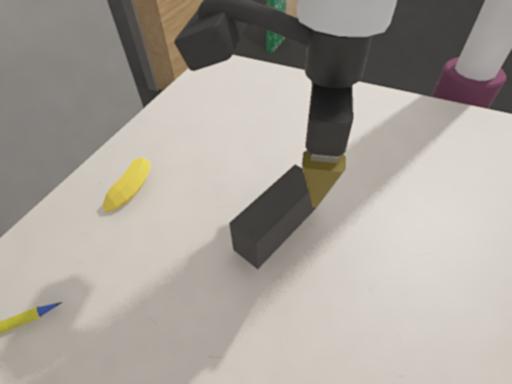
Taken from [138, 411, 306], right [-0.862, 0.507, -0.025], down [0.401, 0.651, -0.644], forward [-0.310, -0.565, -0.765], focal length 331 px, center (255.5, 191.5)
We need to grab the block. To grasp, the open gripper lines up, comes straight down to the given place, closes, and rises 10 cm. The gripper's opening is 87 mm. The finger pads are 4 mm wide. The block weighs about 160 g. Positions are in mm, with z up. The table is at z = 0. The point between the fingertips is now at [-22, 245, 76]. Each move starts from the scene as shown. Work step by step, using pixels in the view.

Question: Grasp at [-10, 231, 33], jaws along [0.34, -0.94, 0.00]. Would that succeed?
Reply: Open fingertips: [263, 172] and [330, 211]
Their height above the table: 33 mm
Way in: clear.
The fingers overlap it by 17 mm from their tips.
Width at the pads: 34 mm
Once gripped, the pads press on it head-on.
Weight: about 160 g
Center of mass: [277, 214], 33 mm horizontally from the middle of where it's gripped
The pads can hold that.
Answer: Yes

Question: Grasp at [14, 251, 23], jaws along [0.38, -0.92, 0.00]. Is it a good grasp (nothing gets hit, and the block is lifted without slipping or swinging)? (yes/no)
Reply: Open fingertips: [254, 199] and [324, 239]
Their height above the table: 23 mm
Way in: clear.
The fingers overlap it by 27 mm from their tips.
Width at the pads: 35 mm
Once gripped, the pads press on it about 5° from head-on.
Weight: about 160 g
Center of mass: [277, 214], 4 mm horizontally from the middle of where it's gripped
The pads can hold that.
Answer: yes
